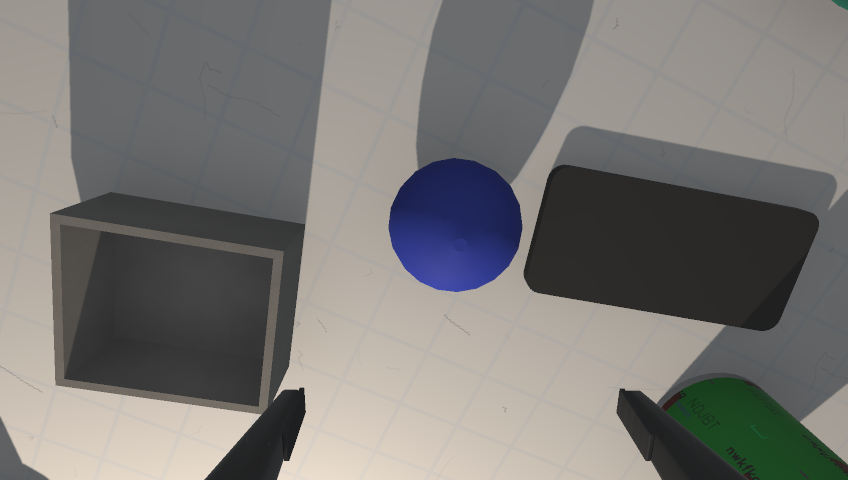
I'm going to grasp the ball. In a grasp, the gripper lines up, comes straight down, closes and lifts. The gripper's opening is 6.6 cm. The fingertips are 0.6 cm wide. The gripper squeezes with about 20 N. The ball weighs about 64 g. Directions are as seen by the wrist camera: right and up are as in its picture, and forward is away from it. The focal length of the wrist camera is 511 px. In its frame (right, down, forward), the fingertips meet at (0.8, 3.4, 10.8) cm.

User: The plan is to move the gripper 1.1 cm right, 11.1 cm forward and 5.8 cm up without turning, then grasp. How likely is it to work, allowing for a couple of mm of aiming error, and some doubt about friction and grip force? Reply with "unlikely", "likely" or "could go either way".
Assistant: could go either way

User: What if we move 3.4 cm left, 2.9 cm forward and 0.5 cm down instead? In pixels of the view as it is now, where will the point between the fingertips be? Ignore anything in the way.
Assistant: (326, 384)

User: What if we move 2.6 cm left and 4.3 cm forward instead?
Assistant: (363, 354)
